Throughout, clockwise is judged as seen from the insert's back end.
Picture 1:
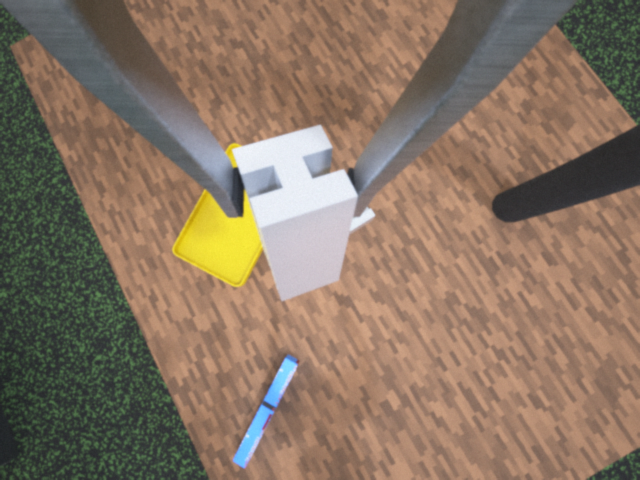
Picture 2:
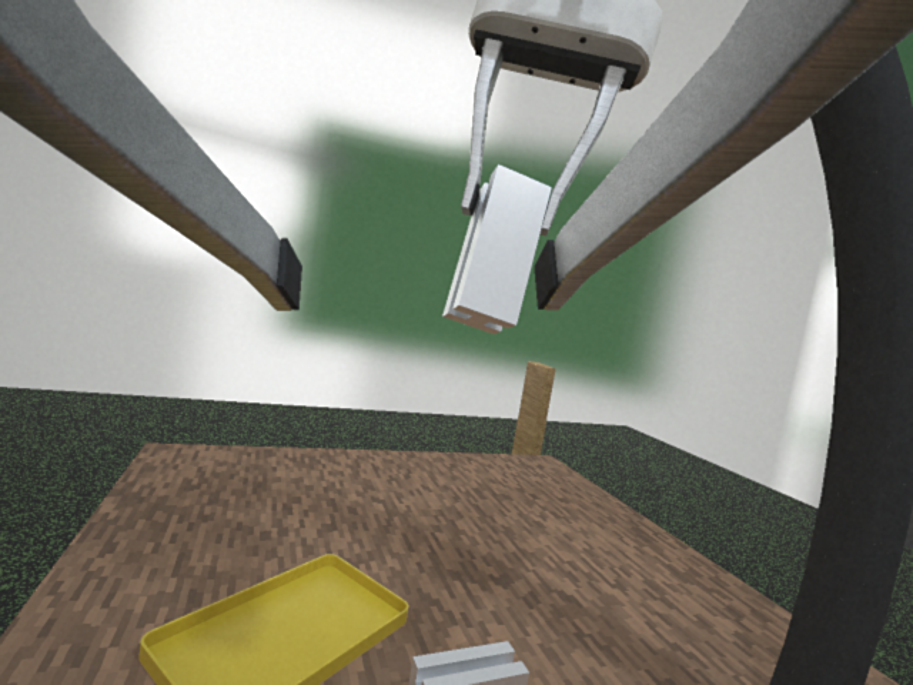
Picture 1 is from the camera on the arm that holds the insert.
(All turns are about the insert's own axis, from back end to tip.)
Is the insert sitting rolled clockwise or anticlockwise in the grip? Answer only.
anticlockwise
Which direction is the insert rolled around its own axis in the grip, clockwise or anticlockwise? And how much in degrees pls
19 degrees anticlockwise
